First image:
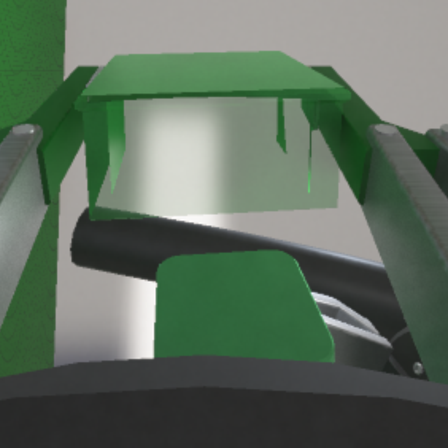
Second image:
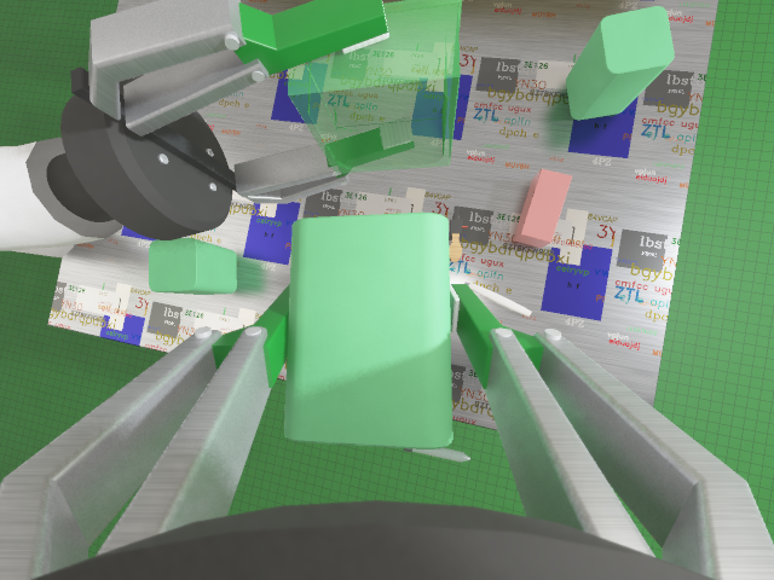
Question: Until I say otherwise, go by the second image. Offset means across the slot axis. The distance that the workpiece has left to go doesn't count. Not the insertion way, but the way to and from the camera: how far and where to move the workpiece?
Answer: 9 mm farther from the camera
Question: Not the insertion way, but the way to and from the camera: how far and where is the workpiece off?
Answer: 9 mm too close to the camera
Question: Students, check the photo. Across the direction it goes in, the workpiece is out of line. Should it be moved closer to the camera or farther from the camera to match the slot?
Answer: Farther
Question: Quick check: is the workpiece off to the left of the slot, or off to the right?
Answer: It's off to the left.
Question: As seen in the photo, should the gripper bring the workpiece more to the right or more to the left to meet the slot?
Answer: It should bring it more to the right.
